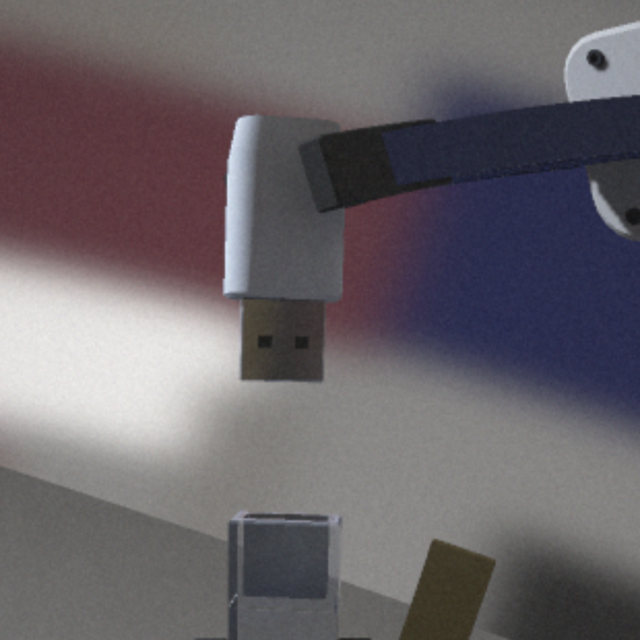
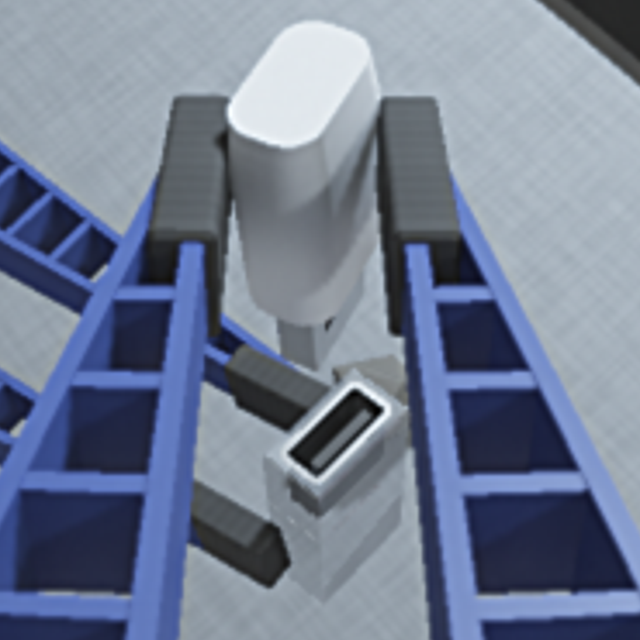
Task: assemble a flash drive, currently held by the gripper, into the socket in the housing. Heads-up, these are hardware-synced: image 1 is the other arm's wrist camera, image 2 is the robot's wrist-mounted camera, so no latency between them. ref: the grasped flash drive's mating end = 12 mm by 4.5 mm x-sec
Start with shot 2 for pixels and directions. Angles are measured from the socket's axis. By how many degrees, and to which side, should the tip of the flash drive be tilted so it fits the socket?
2° to the left
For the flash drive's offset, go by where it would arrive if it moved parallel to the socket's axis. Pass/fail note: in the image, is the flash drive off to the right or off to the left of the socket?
Off to the left
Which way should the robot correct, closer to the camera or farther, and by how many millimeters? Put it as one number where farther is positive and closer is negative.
-3 mm
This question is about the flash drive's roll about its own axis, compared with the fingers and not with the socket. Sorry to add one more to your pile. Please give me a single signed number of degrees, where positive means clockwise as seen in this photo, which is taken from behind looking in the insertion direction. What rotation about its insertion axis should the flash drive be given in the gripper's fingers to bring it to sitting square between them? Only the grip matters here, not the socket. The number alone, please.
-27
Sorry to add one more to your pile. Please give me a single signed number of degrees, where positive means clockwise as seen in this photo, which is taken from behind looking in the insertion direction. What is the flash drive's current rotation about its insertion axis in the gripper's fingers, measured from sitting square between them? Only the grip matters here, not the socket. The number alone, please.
27
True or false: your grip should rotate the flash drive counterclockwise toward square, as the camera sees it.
True
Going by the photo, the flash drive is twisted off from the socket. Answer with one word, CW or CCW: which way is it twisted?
CCW
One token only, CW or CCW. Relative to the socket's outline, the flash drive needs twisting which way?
CW
